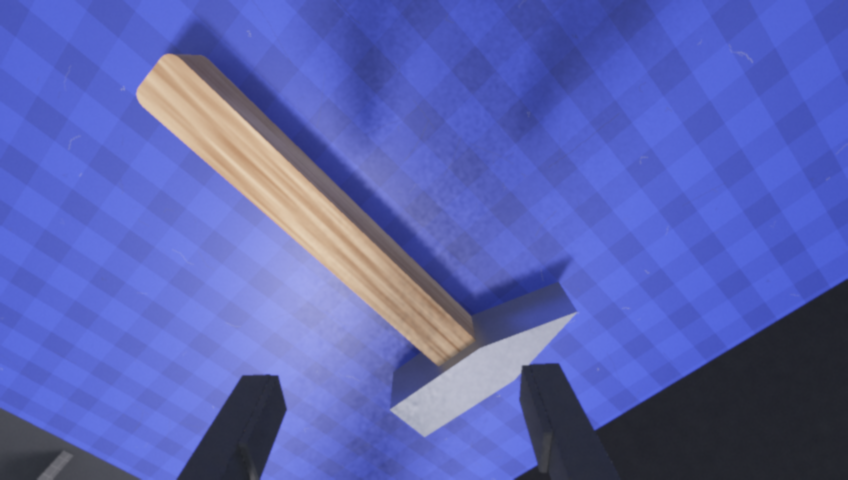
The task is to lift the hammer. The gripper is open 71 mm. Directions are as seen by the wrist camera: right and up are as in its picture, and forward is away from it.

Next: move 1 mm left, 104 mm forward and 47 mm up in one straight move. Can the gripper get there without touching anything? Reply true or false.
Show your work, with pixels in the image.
Path of the gripper's tip: (401, 387) to (410, 234)
Height above the table: 104 mm to -11 mm
After 82 mm, a finger hits the hammer at (333, 252).
Answer: false
